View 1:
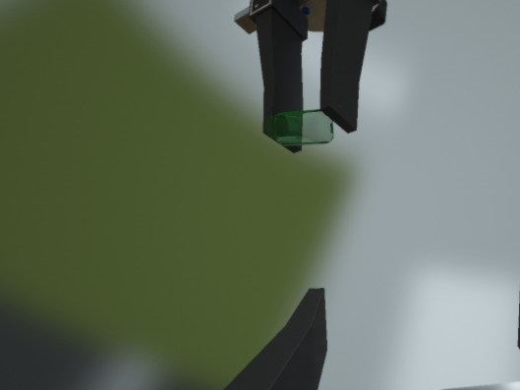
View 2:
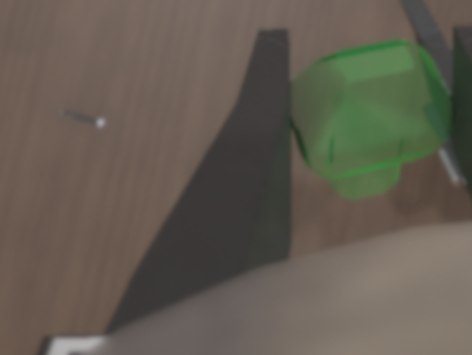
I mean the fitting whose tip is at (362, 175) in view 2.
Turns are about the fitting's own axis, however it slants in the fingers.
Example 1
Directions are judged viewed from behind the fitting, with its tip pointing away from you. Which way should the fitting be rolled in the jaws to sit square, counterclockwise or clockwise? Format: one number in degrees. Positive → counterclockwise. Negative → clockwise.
-14

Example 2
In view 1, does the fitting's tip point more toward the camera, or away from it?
Toward

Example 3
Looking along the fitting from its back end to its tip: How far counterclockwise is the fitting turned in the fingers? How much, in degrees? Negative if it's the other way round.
14
